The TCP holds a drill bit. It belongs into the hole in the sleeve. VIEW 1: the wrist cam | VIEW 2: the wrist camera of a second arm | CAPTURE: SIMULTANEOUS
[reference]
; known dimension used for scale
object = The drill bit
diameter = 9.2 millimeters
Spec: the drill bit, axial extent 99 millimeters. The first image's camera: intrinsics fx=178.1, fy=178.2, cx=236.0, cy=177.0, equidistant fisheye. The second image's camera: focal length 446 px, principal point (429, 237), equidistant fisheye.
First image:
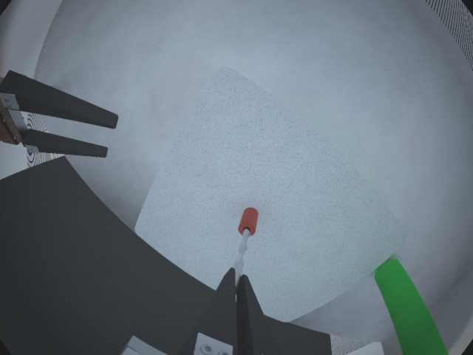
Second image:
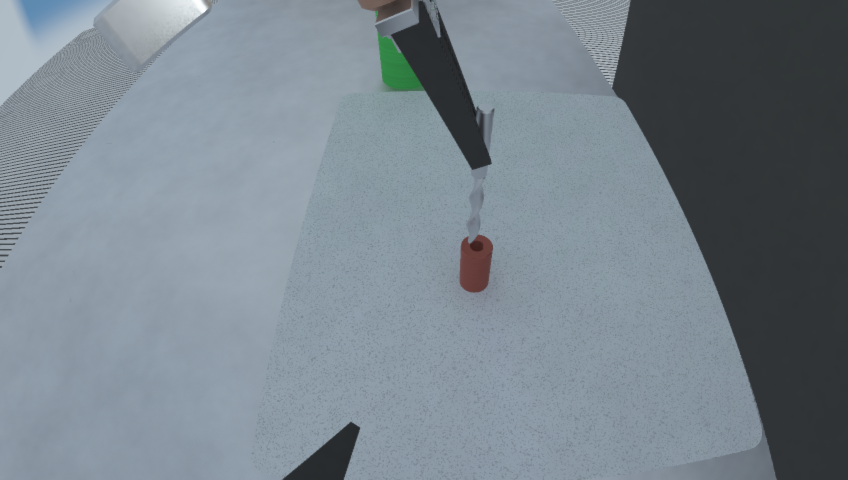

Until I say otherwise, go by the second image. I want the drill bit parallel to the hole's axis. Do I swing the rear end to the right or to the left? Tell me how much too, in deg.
2 degrees left
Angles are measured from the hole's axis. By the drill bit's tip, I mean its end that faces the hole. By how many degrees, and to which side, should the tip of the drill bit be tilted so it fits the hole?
2° to the right
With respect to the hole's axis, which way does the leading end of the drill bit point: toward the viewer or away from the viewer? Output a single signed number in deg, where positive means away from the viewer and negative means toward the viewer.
-1
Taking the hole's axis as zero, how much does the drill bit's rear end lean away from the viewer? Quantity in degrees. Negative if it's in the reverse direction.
1
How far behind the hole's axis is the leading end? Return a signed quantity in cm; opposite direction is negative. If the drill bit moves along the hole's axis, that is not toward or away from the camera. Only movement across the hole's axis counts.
-0.06
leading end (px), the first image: (247, 231)
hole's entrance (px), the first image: (246, 229)
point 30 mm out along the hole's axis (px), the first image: (242, 245)
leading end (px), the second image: (471, 238)
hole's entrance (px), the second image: (476, 246)
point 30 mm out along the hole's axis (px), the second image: (479, 214)
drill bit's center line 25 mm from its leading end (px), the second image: (474, 211)
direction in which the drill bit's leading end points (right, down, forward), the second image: [-0.01, 0.67, 0.75]
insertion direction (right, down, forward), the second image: [0.03, 0.66, 0.75]
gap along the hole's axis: 0.77 cm
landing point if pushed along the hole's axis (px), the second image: (471, 246)
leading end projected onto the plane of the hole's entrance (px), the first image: (248, 227)
